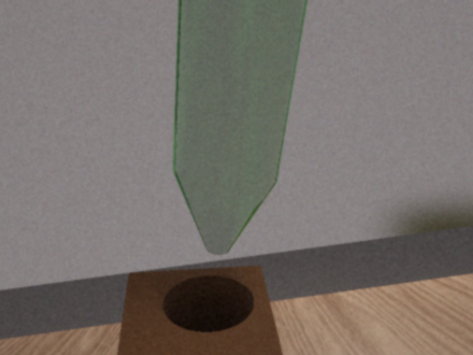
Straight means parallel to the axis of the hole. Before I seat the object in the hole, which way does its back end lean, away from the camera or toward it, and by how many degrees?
Toward the camera, by 4 degrees.

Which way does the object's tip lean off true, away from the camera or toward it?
Away

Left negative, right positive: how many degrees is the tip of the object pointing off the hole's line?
-6°

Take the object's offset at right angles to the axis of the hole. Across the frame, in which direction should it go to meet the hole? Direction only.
left

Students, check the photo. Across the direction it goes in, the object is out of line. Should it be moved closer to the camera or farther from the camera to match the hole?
Farther
